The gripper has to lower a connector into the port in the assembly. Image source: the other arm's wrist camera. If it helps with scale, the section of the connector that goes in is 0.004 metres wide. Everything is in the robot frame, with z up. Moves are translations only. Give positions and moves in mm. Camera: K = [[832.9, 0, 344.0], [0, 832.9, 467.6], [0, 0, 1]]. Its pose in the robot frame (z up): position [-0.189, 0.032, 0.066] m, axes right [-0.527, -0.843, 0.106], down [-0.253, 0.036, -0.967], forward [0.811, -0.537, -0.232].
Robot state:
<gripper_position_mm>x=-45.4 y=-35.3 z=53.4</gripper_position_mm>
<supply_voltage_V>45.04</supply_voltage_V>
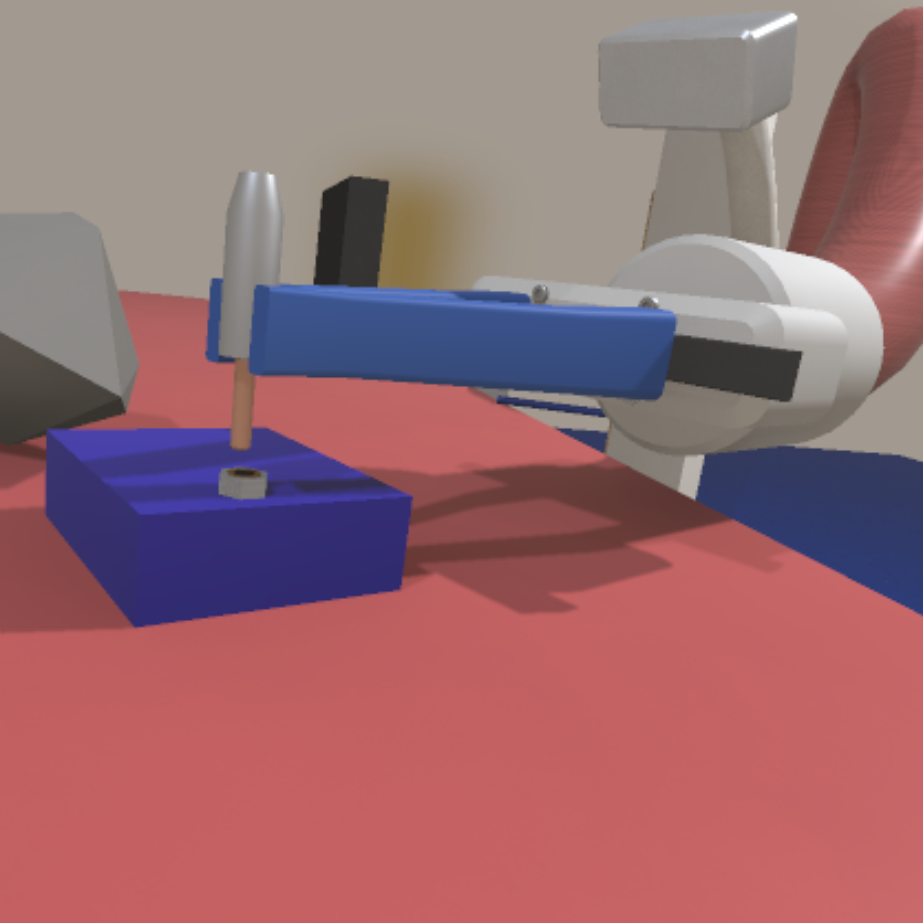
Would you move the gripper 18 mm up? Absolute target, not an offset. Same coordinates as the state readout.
x=-45.4 y=-35.3 z=71.4
